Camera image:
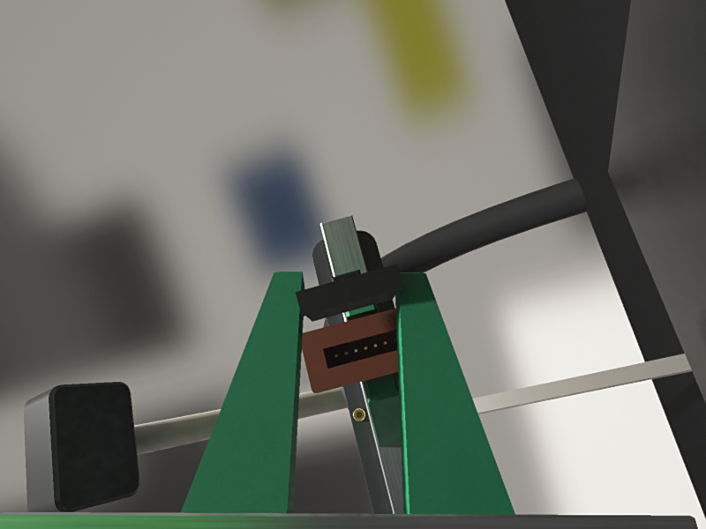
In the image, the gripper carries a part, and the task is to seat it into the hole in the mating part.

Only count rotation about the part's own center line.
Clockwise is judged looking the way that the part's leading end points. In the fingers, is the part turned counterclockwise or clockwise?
counterclockwise
